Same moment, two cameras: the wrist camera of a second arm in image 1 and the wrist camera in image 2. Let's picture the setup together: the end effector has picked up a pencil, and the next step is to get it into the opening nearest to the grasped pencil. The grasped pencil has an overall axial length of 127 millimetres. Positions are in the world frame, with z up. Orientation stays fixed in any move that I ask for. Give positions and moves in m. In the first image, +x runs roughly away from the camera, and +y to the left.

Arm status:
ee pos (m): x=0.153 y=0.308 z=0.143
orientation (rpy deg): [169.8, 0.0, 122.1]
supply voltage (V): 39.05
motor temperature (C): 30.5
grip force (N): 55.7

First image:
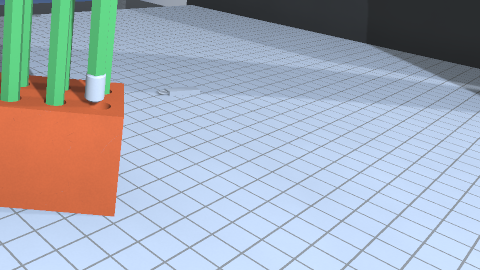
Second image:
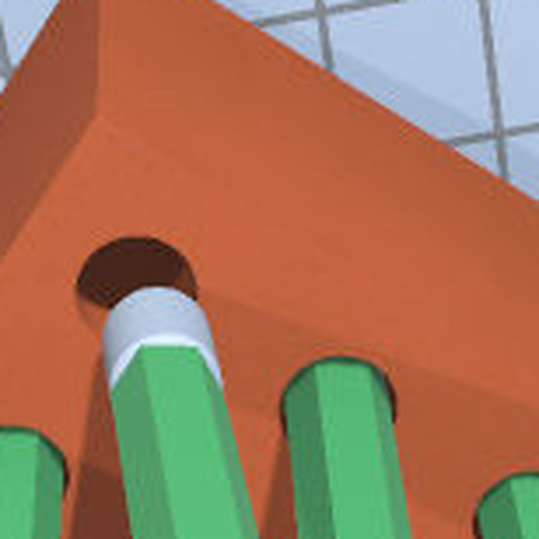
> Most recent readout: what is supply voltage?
39.05 V
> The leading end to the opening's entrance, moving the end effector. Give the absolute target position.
x=0.152 y=0.305 z=0.141
